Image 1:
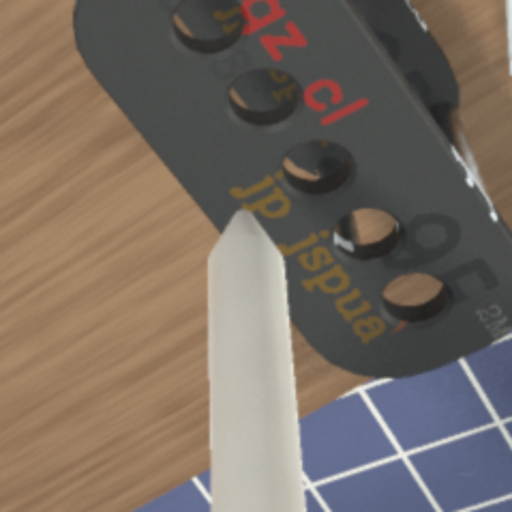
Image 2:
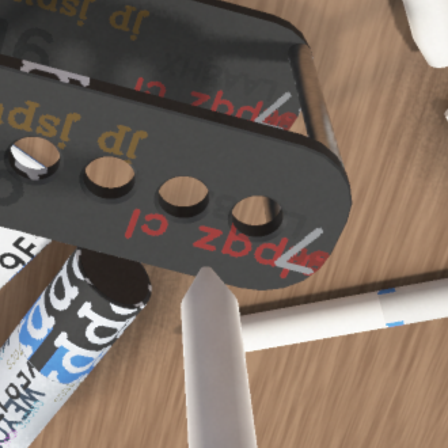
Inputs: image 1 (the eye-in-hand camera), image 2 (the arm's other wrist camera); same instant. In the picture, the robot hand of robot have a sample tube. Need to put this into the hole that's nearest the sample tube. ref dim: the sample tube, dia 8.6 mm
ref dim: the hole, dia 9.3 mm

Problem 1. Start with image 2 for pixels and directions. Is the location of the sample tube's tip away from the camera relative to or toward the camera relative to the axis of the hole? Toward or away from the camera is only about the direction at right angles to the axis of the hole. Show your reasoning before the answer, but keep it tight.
Image 2: leading end at (206, 271), hole at (183, 199)
Image 1: leading end at (243, 216), hole at (264, 100)
Let g be the gap along the axis, d the offset away from image 2's camera, and s the offset to the right in image 2
s ≈ 3.1 mm
In image 2 it looks 11.0 mm out along the axis: 0.62 g + 0.78 d - 0.01 s = 11.0
In image 1 it looks 12.9 mm out along the axis: 0.6 g - 0.56 d - 0.57 s = 12.9
Solving: g = 21.6 mm, d = -3.0 mm
=> toward

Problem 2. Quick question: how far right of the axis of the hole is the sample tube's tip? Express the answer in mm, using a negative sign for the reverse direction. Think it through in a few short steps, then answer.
Leading end at (206, 271), hole at (183, 199)
Gap along the axis ≈ 21.6 mm
Pushed straight in, it lands at (200, 185)
Its miss has a component of 17.6 px right
Scale that way ≈ 5.64 px/mm
Offset = 17.6 / 5.64 = 3.1 mm
=> 3.1

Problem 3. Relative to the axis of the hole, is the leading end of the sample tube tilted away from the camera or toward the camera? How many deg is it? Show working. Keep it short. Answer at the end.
If it were straight, the sample tube would be seen about 43° from end-on
It's seen about 41° from end-on
Its back end leans 43 - 41 = 2° toward the camera, so its leading end points away from the camera
=> 2° away

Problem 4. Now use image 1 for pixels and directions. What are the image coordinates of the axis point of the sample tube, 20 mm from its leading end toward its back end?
(250, 352)

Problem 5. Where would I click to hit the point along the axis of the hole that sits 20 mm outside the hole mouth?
(279, 203)

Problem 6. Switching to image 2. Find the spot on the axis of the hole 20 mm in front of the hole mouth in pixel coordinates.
(186, 280)

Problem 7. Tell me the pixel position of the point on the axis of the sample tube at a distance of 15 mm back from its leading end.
(213, 344)

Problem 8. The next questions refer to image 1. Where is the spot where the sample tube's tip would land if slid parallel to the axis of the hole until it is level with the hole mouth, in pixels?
(231, 104)

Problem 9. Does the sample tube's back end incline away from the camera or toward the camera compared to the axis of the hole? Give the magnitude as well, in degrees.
1° away

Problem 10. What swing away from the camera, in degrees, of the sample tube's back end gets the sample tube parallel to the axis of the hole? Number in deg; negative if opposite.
-1
